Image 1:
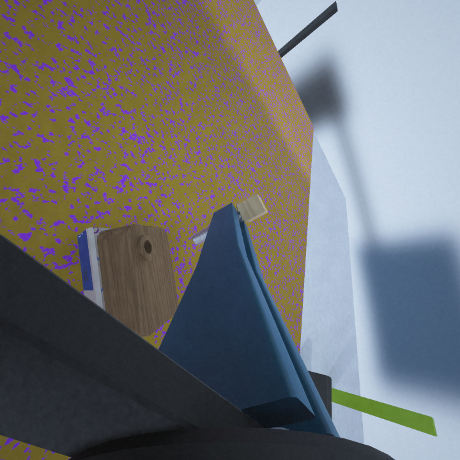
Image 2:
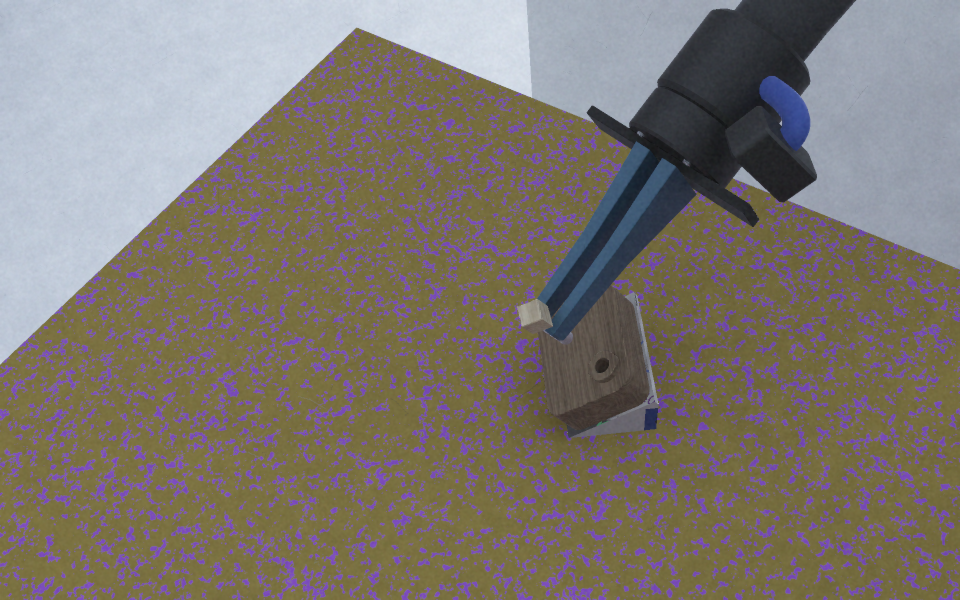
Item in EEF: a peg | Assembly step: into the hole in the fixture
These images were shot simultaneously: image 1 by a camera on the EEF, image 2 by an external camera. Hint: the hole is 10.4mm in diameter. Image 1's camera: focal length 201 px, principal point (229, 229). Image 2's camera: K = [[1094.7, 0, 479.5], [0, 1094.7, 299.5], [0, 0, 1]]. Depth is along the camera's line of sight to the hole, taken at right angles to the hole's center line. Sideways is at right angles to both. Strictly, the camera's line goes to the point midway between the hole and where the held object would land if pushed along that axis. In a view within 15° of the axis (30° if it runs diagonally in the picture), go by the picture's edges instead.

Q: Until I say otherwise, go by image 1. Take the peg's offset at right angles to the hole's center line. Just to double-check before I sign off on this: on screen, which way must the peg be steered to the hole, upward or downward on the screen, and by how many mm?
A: Upward, 1.9 mm
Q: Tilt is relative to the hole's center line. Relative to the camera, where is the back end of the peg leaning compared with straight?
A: Toward the camera
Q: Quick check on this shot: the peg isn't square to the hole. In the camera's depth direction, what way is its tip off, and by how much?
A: Away from the camera, 8°
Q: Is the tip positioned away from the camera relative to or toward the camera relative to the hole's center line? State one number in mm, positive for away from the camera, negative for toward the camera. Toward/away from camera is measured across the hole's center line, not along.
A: 1.0
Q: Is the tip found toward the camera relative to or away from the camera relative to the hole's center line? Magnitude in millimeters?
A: Away, 1.0 mm
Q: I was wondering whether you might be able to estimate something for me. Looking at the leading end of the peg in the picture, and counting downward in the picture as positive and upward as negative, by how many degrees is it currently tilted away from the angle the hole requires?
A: +16°
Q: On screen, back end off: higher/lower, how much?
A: Higher, 16°
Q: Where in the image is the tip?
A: (195, 240)
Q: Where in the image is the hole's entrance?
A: (148, 247)
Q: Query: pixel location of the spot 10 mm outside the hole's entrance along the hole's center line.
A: (160, 244)
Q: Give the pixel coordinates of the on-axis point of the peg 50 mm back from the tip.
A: (253, 208)
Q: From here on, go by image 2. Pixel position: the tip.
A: (566, 337)
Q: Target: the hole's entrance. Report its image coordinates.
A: (601, 365)
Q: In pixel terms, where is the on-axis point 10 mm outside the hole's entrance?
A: (593, 358)
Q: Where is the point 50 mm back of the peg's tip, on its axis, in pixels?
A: (534, 316)
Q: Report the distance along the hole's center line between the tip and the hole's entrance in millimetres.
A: 37.6 mm
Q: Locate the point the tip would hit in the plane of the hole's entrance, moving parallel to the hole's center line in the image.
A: (599, 363)
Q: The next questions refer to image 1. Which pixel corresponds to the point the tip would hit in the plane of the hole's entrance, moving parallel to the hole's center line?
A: (149, 249)
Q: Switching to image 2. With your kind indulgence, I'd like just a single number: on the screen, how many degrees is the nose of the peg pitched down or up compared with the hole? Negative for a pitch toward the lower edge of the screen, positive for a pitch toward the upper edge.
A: +2°
